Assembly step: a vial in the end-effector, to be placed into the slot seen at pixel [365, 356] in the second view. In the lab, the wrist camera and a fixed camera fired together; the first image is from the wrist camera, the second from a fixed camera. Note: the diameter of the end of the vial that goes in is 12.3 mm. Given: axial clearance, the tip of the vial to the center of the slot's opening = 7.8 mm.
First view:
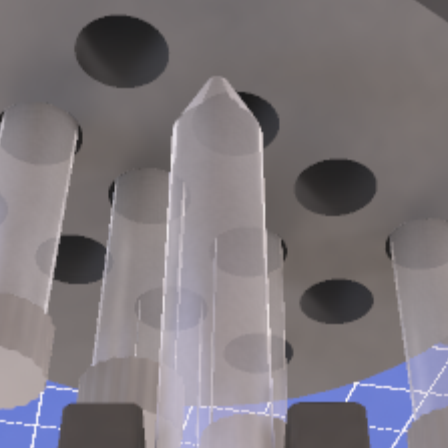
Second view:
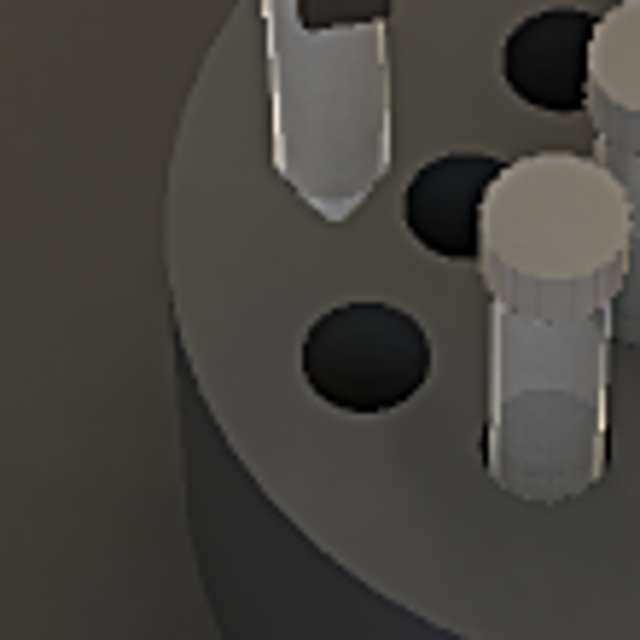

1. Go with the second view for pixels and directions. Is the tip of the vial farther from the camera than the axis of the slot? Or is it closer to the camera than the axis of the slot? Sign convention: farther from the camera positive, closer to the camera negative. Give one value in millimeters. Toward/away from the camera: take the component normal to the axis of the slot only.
14.3
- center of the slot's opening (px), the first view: (122, 52)
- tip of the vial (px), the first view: (217, 84)
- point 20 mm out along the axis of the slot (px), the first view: (109, 144)
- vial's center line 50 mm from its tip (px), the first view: (215, 378)
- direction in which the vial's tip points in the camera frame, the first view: [-0.02, -0.67, 0.74]
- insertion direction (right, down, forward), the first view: [-0.01, -0.68, 0.73]
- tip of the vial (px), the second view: (336, 209)
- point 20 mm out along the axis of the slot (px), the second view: (364, 259)
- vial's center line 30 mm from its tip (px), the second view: (327, 51)
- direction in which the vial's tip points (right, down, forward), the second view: [0.02, 0.51, 0.86]
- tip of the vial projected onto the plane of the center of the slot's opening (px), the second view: (337, 247)
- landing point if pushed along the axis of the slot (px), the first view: (218, 50)
